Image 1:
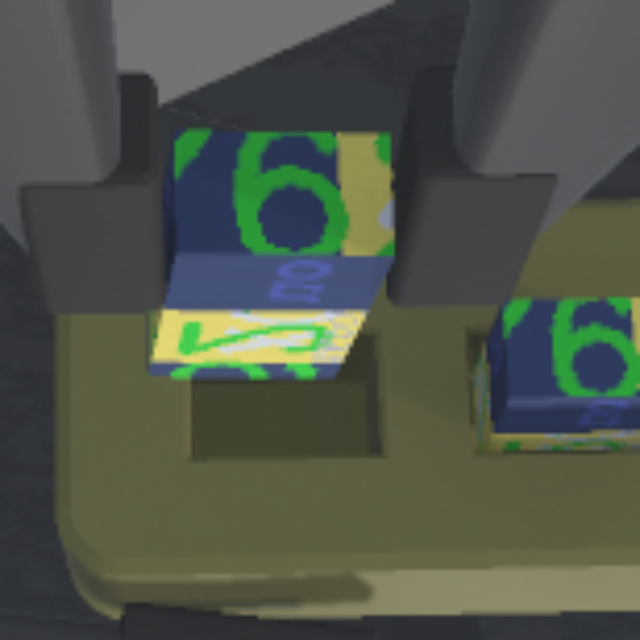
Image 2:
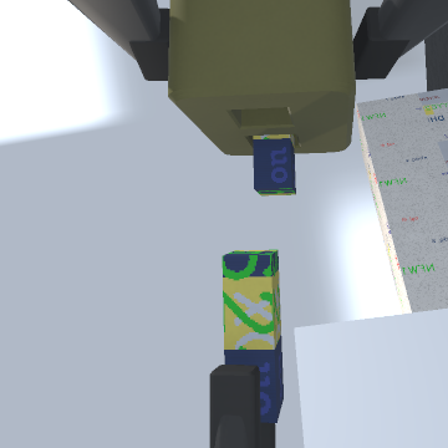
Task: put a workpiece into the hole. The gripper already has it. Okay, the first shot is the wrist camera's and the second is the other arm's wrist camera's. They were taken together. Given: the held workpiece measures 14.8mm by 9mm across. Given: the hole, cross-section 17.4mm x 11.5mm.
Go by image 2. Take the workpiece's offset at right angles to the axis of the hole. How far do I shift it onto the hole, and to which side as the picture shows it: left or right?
2.7 mm to the right
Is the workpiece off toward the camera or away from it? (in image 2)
toward
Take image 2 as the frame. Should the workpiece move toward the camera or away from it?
away
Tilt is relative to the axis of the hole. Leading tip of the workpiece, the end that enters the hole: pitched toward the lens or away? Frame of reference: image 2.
Toward the lens
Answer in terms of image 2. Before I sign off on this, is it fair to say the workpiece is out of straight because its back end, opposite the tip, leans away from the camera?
Yes
